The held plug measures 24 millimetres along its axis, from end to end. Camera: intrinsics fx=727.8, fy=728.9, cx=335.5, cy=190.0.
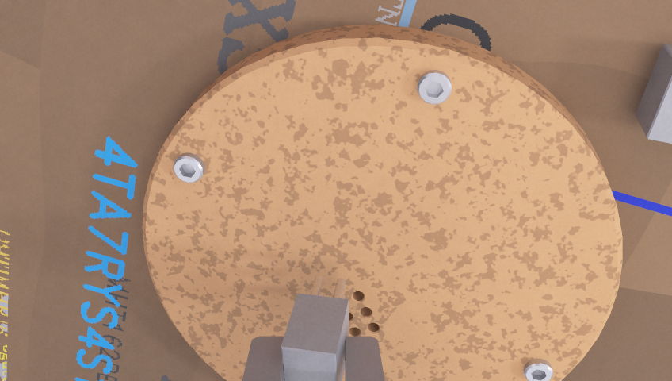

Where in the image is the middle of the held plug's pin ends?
(330, 296)
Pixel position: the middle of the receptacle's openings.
(356, 314)
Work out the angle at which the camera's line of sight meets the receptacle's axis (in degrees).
40 degrees
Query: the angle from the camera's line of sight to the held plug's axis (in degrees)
46 degrees
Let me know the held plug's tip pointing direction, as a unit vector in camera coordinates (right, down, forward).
[0.18, -0.59, 0.78]
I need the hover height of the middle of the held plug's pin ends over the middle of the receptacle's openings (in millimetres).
7.8 mm
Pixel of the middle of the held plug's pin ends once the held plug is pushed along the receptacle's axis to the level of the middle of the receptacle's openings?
(335, 275)
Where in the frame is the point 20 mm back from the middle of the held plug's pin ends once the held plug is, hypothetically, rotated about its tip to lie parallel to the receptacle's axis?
(316, 355)
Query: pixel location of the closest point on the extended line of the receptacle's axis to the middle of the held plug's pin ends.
(352, 336)
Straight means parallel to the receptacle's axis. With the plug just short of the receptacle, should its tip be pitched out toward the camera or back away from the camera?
Back away from the camera
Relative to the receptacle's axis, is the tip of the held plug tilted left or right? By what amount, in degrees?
right, 1 degree
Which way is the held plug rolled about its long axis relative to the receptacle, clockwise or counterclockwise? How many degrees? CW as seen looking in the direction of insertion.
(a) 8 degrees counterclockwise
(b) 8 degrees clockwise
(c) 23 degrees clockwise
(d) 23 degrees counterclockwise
c
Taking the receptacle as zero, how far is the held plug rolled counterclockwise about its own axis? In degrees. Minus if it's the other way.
-23
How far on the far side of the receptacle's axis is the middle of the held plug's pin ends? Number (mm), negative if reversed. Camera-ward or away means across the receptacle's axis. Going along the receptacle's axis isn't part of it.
-10.4
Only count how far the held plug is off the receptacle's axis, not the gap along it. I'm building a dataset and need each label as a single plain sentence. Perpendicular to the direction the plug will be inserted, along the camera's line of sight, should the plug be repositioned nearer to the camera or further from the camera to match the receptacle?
It should be repositioned further from the camera.
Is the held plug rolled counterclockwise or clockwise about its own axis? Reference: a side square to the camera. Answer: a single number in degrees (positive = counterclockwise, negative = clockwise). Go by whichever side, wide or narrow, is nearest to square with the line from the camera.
11
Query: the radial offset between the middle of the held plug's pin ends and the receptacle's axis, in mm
12.5 mm
